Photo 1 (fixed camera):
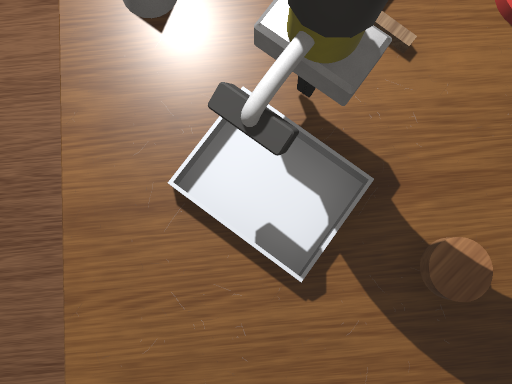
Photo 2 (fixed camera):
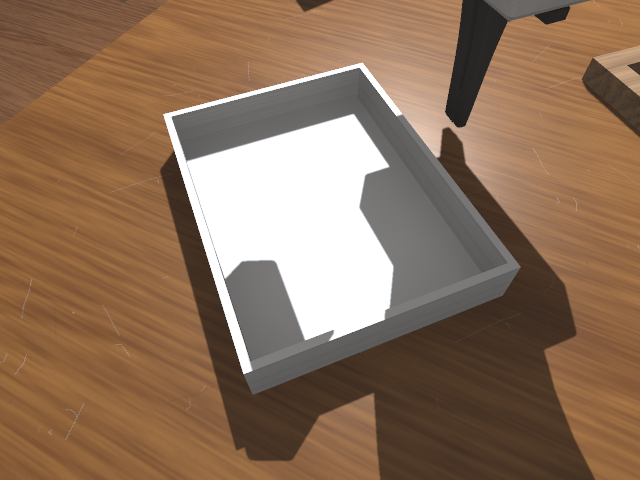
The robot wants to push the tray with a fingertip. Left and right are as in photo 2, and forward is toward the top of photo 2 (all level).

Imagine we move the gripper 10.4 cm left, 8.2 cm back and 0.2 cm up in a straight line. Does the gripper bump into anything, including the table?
Yes
